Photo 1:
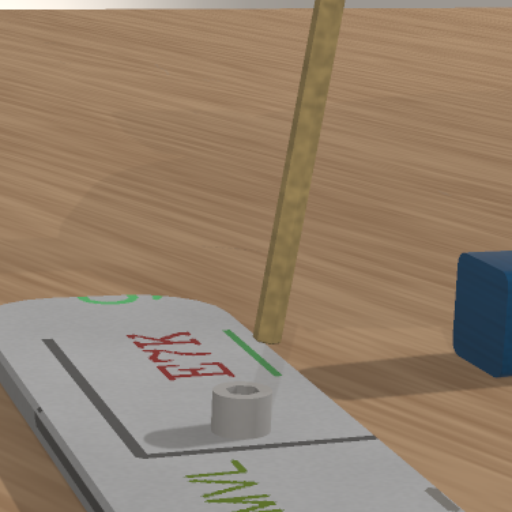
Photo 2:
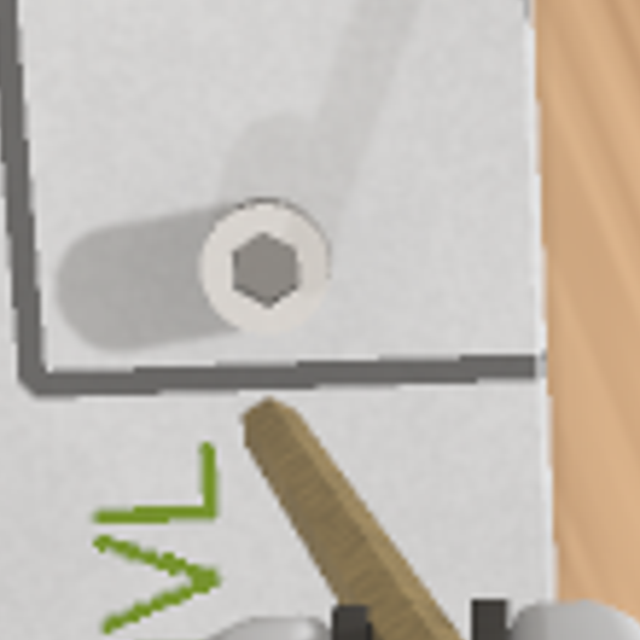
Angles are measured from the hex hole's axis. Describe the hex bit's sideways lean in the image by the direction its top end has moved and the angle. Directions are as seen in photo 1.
Right, 7.7°

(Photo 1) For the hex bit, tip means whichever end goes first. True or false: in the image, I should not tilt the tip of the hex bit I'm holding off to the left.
True

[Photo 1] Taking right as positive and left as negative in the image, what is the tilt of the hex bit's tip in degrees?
-7.7°

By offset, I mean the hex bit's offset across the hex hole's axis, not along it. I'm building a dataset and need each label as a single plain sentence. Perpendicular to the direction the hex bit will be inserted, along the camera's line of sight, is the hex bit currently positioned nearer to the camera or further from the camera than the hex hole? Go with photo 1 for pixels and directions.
It is positioned nearer to the camera.

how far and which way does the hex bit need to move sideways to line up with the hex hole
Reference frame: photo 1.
2 mm left
